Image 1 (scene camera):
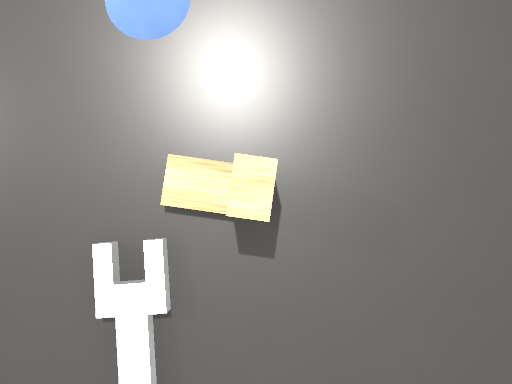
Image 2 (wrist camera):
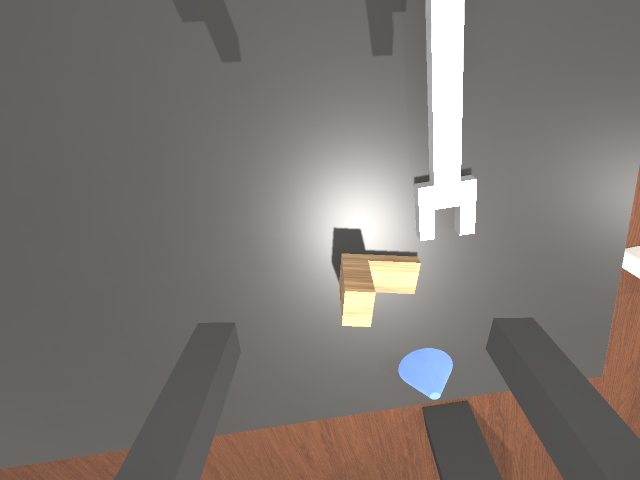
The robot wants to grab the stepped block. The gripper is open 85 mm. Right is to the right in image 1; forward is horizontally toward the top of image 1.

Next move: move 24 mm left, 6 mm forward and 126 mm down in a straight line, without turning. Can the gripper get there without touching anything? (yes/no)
yes
